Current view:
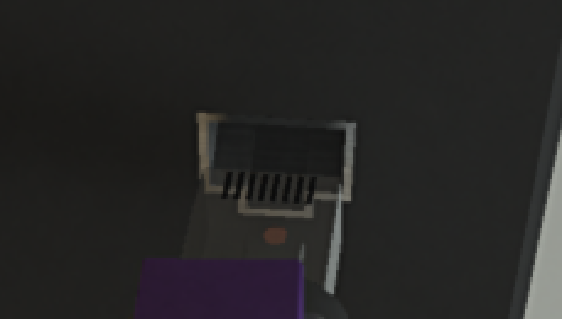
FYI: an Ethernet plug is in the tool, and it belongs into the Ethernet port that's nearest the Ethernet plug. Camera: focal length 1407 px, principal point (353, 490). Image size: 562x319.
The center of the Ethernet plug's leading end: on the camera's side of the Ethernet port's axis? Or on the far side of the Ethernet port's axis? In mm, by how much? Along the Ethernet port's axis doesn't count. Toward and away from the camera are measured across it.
Far side, 1.0 mm

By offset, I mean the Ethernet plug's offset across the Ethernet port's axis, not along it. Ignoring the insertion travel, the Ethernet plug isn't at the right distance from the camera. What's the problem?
It's too far from the camera.

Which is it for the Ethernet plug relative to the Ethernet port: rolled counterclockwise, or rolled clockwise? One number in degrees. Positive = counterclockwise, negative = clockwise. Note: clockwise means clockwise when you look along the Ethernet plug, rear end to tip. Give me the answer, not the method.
2
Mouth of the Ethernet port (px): (276, 157)
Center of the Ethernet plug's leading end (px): (274, 202)
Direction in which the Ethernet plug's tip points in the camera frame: [0.09, -0.77, 0.63]
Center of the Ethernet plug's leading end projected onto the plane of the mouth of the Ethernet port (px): (277, 167)
